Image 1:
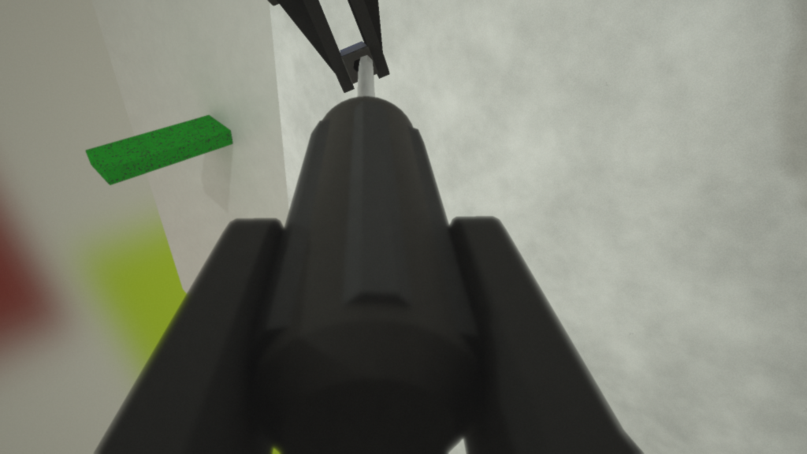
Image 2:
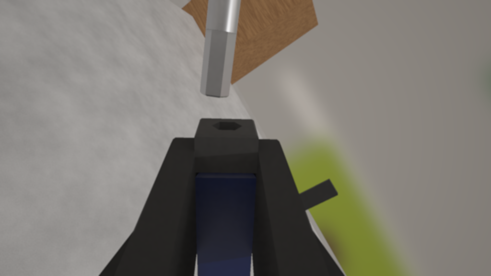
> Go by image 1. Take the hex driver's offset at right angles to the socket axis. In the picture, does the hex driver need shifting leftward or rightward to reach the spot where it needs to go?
It needs shifting leftward.
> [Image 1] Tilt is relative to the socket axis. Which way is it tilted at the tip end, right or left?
right
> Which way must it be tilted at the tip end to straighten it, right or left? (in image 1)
left
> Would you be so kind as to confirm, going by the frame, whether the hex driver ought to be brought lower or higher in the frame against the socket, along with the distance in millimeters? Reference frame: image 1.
Lower, 1.8 mm
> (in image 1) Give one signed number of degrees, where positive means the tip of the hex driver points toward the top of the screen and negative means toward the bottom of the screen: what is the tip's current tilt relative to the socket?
6
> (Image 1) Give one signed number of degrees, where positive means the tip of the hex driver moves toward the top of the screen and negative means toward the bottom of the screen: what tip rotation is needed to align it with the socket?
-6
